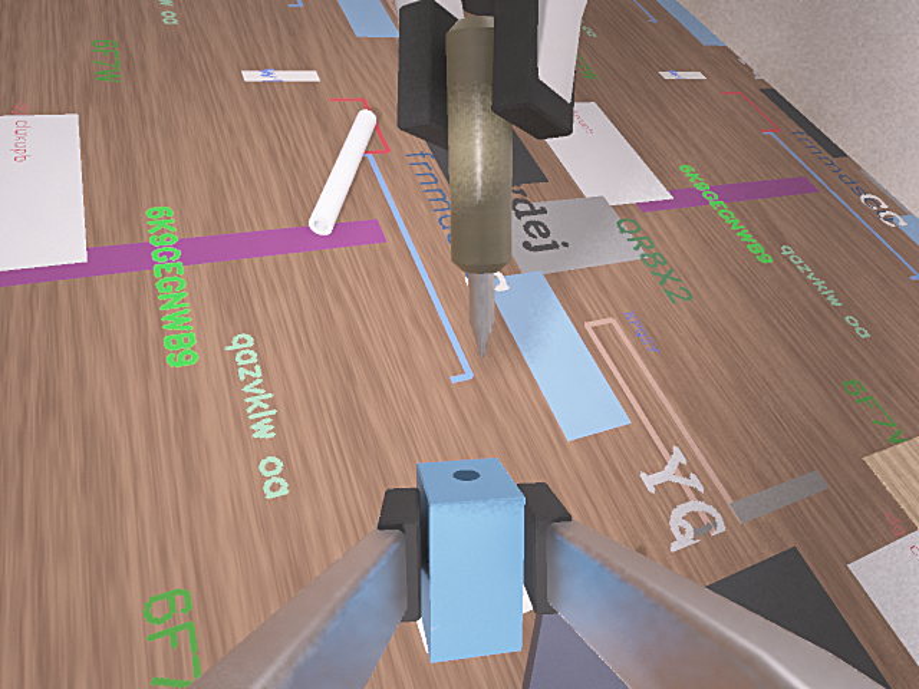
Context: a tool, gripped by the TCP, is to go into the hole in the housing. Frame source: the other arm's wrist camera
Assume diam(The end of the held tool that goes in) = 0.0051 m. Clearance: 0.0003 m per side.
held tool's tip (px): [482, 356]
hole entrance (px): [466, 475]
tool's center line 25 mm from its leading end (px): [481, 230]
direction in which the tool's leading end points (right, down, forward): [0.02, 0.95, 0.30]
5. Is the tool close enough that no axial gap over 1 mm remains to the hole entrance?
no
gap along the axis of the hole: 25.2 mm
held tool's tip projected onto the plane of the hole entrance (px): [480, 475]
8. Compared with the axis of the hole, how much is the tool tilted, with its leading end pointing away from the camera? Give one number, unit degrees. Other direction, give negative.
7.0
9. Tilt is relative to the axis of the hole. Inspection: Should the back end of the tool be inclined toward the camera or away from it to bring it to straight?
The back end should be inclined 7.0° away from the camera.
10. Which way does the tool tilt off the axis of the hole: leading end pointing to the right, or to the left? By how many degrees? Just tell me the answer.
1.3 deg right
